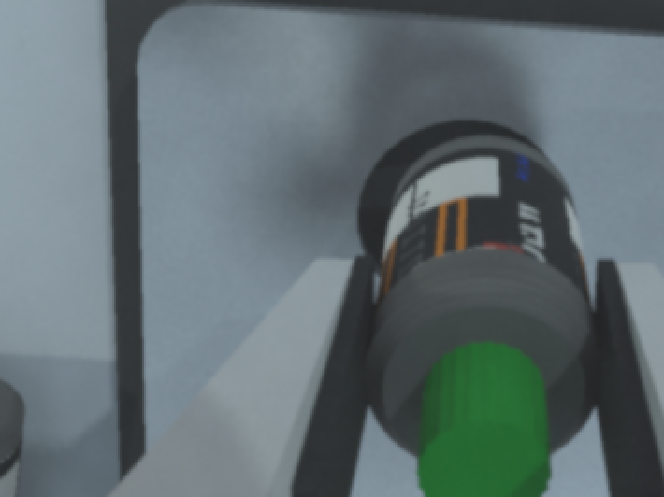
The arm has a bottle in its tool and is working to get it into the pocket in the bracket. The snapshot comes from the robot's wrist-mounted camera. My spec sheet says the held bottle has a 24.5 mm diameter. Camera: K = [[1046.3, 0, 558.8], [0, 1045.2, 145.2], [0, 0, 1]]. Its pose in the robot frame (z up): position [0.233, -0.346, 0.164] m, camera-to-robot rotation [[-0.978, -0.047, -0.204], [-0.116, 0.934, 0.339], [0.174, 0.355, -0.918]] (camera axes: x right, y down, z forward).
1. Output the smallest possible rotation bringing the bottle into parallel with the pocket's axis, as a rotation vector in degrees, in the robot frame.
[3, -6, 0]

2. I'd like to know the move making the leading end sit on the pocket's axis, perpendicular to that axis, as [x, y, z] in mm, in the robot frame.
[1.4, 5.5, 0.0]

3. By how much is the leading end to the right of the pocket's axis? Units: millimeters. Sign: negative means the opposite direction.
3

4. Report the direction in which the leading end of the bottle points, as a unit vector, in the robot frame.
[-0.10, -0.06, -0.99]

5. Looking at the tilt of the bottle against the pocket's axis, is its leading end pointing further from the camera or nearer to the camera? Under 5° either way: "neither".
neither

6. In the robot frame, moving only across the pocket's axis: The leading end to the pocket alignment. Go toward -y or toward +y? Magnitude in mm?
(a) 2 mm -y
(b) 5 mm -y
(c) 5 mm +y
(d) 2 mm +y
c

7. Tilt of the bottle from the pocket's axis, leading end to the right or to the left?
right

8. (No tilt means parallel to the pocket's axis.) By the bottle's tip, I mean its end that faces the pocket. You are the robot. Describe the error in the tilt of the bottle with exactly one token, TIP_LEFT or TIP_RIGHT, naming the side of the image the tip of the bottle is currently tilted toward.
TIP_RIGHT

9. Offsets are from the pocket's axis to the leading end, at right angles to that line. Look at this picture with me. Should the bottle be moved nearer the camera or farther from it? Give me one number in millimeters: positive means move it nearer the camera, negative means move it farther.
-5 mm
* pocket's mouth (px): (463, 218)
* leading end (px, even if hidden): (483, 212)
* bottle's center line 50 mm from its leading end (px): (484, 464)
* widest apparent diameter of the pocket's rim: 210 px
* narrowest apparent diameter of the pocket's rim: 188 px
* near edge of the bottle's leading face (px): (468, 145)
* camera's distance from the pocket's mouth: 15.3 cm
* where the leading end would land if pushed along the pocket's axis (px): (476, 183)
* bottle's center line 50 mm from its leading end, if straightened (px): (543, 439)
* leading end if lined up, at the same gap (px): (470, 248)
